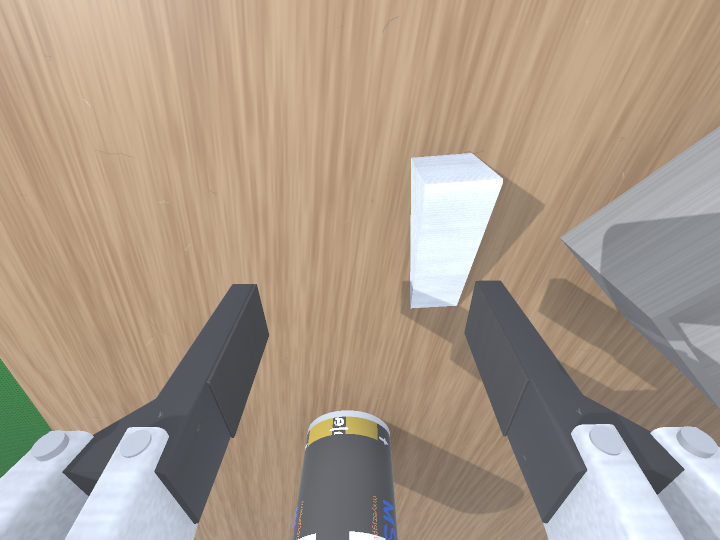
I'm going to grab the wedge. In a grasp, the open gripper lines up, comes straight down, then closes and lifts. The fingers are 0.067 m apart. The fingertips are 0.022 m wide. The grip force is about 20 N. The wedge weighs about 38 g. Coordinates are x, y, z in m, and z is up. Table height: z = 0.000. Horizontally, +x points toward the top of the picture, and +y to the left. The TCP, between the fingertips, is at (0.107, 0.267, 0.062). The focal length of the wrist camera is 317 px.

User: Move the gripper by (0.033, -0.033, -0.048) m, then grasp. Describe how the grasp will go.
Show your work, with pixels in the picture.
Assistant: Open fingertips: (363, 169) and (534, 166)
Their height above the table: 0.014 m
Way in: clear.
The fingers overlap it by 0.022 m from their tips.
Width at the pads: 0.025 m
Once gripped, the pads press on it head-on.
Weight: about 38 g
Center of mass: (443, 229), 0.026 m horizontally from the middle of where it's gripped
The pads can hold that.
Answer: It's held firmly, and lifts cleanly.
